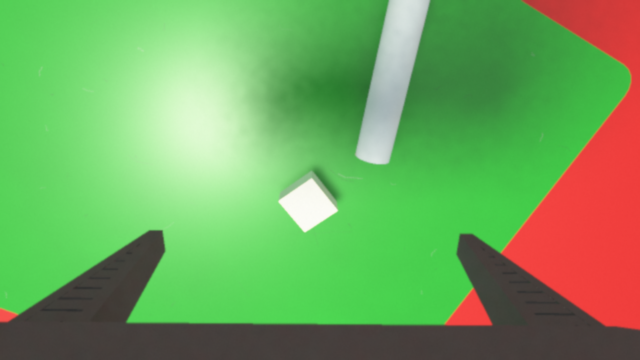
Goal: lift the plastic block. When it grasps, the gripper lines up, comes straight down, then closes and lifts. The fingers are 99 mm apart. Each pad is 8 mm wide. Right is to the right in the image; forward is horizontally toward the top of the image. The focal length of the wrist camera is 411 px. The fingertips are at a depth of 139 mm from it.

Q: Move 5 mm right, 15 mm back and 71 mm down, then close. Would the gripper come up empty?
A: No

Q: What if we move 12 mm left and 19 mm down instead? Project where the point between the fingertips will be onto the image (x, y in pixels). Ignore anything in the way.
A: (280, 216)

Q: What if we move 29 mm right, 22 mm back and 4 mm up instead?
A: (394, 302)
